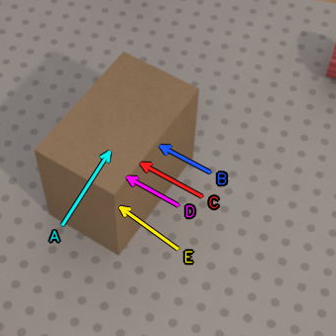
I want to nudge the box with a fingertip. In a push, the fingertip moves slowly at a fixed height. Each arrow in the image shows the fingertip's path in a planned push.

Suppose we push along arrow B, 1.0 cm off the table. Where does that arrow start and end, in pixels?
From (209, 172) to (161, 146)

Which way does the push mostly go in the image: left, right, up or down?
left

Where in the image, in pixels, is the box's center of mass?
(121, 154)

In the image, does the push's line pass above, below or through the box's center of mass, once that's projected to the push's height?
Above it

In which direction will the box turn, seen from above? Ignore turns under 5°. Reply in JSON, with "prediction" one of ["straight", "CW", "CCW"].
{"prediction": "CCW"}
